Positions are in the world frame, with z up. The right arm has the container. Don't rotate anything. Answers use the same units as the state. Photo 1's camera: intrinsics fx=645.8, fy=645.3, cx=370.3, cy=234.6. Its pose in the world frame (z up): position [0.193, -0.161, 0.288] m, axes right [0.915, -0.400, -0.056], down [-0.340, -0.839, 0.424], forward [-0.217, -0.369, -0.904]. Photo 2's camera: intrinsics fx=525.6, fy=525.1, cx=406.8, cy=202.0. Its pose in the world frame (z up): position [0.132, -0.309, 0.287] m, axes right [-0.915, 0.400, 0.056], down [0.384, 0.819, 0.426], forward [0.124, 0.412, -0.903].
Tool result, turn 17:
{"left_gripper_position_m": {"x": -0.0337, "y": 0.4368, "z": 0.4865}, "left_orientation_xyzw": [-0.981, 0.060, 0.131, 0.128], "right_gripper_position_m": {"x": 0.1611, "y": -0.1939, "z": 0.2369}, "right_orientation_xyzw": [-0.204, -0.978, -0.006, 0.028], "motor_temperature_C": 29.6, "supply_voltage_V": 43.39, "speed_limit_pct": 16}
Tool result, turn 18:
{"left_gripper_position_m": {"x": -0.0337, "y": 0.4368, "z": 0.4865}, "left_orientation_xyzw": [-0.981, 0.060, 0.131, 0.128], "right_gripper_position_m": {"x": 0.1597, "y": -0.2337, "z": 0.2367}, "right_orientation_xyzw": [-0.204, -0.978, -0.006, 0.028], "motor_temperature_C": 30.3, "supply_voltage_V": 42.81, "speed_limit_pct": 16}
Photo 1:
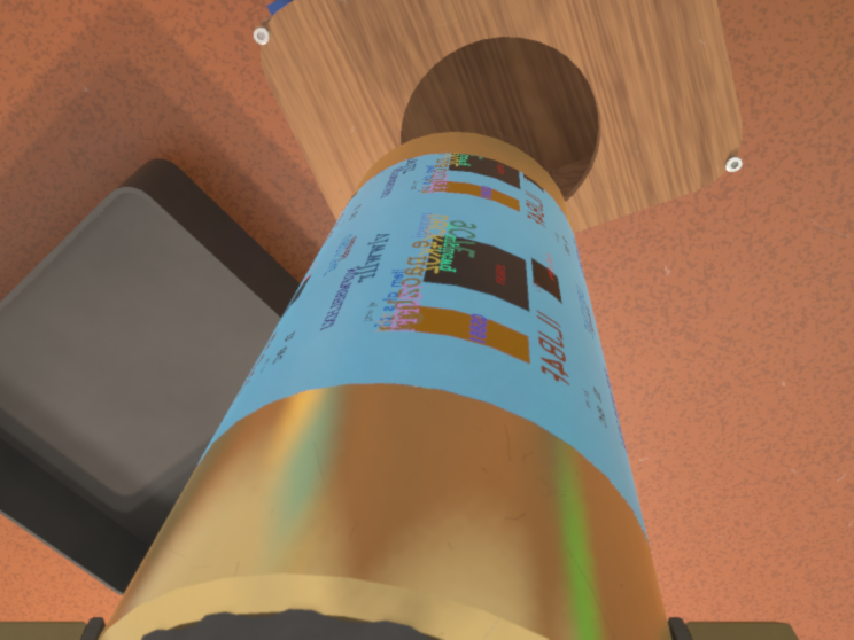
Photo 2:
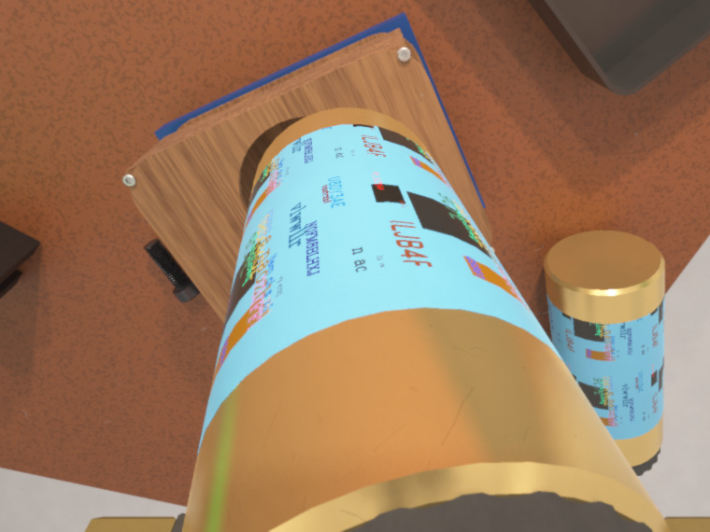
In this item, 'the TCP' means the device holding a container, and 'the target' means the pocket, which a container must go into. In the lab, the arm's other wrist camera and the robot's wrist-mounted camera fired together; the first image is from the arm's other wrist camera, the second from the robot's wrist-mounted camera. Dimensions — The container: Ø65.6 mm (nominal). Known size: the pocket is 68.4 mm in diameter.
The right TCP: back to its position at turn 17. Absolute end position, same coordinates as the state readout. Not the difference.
{"x": 0.1611, "y": -0.1939, "z": 0.2369}
